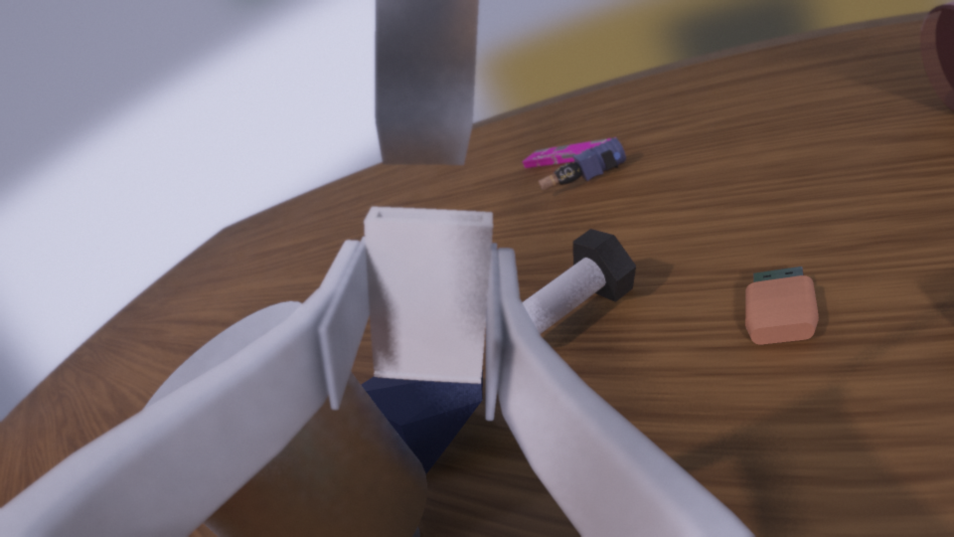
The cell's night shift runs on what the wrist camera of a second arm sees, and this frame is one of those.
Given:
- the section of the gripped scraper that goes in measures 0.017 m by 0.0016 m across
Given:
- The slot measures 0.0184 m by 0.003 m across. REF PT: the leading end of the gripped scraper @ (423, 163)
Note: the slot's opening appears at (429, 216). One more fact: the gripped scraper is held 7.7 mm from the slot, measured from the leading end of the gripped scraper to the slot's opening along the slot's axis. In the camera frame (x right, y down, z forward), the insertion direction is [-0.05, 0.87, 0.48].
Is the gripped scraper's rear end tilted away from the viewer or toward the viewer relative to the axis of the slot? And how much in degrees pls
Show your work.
If it were straight, the gripped scraper would be seen about 74° from end-on
It's seen about 74° from end-on
Its rear end leans 74 - 74 = 0°
Answer: 0°

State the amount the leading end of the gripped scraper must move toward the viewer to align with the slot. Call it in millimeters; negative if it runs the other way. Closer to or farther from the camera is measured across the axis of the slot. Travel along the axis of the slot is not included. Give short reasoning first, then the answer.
Tip at (423, 163), slot at (429, 216)
Gap along the axis ≈ 7.7 mm
Pushed straight in, it lands at (422, 203)
Its miss has a component of 12.1 px away from the viewer
Scale that way ≈ 2.05 px/mm
Offset = 12.1 / 2.05 = 5.9 mm
Answer: 5.9

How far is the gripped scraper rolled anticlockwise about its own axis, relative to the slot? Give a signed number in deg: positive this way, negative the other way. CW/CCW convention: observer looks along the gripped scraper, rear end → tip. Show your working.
Across its tip, its midline runs from (382, 164) to (463, 164)
Matched to the slot, that would run from (383, 162) to (463, 165)
So it's rolled about 6° anticlockwise
Answer: 6

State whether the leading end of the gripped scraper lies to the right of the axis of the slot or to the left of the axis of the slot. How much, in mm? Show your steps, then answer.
Tip at (423, 163), slot at (429, 216)
Gap along the axis ≈ 7.7 mm
Pushed straight in, it lands at (422, 203)
Its miss has a component of 7.1 px to the left
Scale that way ≈ 5.56 px/mm
Offset = 7.1 / 5.56 = 1.3 mm
Answer: 1.3 mm left

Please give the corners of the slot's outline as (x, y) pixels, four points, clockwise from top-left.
(379, 210), (482, 215), (482, 222), (376, 217)

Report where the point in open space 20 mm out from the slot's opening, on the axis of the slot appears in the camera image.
(432, 102)

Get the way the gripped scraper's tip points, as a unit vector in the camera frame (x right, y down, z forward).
[-0.05, 0.87, 0.48]

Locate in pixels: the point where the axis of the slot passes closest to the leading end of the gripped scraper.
(430, 173)
